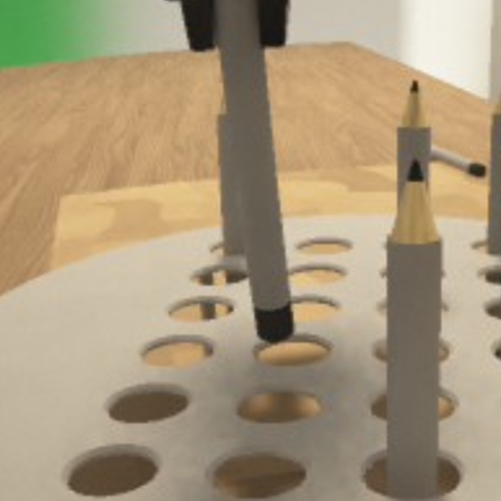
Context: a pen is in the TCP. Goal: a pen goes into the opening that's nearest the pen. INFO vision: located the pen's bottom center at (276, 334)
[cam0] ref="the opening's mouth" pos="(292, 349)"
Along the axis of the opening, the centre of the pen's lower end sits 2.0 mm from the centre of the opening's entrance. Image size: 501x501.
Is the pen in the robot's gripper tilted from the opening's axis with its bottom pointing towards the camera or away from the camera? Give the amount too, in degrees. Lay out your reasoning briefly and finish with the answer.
If it were straight, the pen would be seen about 68° from end-on
It's seen about 56° from end-on
Its back end leans 68 - 56 = 12° towards the camera, so its bottom points away from the camera
Final answer: 12 degrees away
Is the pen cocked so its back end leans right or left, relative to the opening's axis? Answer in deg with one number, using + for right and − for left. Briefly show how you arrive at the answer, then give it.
Bottom at (276, 334)
50 mm back along its center line: (249, 122)
If it were straight, that would be at (267, 107)
The difference has a component of 17.3 px left
At about 5.06 px/mm, that's 17.3 / 5.06 = 3.4 mm
Its back end leans asin(3.4 / 50) = 4° that way, so its bottom points right
Final answer: -4
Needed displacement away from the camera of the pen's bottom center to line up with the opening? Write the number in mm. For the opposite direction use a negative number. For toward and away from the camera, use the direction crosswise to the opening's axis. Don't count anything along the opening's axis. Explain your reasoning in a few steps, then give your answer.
Bottom at (276, 334), opening at (292, 349)
Gap along the axis ≈ 2.0 mm
Pushed straight in, it lands at (276, 343)
Its miss has a component of 7.0 px away from the camera
Scale that way ≈ 1.76 px/mm
Offset = 7.0 / 1.76 = 4.0 mm
Final answer: -4.0
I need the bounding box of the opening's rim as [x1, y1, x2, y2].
[255, 335, 329, 364]
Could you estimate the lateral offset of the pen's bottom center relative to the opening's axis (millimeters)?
5.3
